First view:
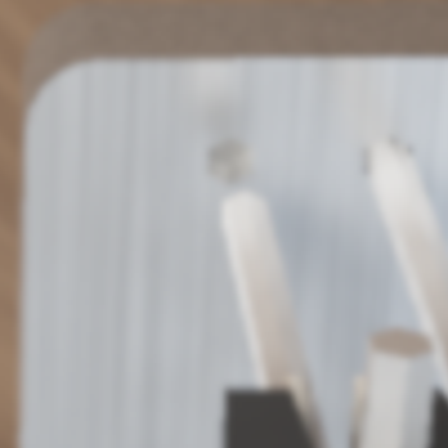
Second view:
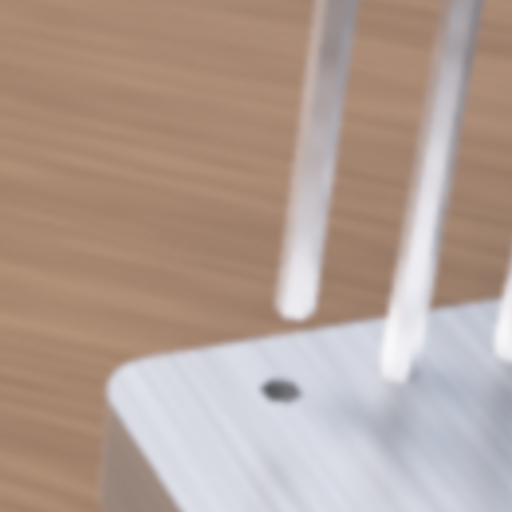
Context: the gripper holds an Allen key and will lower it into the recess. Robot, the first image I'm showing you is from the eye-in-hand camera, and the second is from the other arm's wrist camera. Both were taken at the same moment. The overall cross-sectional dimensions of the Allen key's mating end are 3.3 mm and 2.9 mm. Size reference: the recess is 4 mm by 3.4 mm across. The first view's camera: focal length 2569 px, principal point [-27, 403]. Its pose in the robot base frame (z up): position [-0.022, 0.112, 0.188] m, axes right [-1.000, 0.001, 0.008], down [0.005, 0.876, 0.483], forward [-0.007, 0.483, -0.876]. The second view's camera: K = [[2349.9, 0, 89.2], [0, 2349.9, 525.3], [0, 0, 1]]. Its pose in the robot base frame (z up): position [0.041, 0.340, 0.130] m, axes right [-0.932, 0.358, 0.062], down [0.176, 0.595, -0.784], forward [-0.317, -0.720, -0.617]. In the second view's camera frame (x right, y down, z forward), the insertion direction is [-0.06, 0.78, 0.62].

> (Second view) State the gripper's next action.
It's lined up and straight, so guide it straight in.
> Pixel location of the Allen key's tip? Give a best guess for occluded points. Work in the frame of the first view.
[244, 210]
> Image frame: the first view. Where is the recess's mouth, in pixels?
[230, 161]
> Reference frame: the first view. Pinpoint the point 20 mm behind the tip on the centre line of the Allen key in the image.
[275, 340]
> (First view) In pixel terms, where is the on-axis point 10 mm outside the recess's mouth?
[244, 218]
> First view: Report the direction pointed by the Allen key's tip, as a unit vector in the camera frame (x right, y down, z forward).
[-0.01, -0.48, 0.88]
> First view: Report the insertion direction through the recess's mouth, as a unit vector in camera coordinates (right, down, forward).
[-0.01, -0.48, 0.88]
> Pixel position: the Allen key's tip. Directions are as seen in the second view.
[294, 310]
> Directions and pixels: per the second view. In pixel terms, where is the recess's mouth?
[281, 391]
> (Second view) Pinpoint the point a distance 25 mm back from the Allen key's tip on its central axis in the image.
[330, 47]
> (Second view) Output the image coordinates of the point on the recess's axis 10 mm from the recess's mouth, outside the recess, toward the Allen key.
[294, 295]
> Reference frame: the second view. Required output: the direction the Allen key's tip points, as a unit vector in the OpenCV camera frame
[-0.06, 0.78, 0.62]
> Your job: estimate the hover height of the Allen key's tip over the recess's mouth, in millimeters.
9 mm
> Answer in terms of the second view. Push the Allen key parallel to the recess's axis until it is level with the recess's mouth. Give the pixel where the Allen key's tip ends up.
[283, 391]
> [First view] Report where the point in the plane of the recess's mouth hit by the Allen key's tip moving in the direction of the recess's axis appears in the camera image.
[232, 162]
